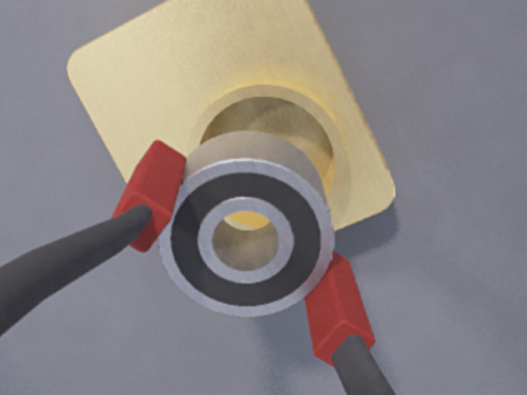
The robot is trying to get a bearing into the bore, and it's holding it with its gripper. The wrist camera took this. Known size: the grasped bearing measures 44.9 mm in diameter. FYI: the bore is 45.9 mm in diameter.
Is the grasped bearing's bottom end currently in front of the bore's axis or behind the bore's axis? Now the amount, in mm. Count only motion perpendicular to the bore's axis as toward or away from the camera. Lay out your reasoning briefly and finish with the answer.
Leading end at (247, 204), bore at (265, 164)
Gap along the axis ≈ 25.3 mm
Pushed straight in, it lands at (257, 175)
Its miss has a component of 13.2 px away from the viewer
Scale that way ≈ 2.86 px/mm
Offset = 13.2 / 2.86 = 4.6 mm
=> 4.6 mm behind
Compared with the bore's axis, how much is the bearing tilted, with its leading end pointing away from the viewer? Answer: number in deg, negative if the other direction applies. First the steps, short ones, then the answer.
If it were straight, the bearing would be seen about 23° from end-on
It's seen about 27° from end-on
Its back end leans 27 - 23 = 4° away from the viewer, so its leading end points toward the viewer
=> -4
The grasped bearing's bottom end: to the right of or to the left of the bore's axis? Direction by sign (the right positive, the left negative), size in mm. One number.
-1.2
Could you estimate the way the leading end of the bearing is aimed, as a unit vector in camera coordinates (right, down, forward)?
[0.02, -0.27, 0.96]
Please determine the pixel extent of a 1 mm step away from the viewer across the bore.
2.9
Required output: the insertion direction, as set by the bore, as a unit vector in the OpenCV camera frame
[0.12, -0.18, 0.98]
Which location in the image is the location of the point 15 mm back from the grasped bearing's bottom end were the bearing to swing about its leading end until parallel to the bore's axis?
(240, 225)
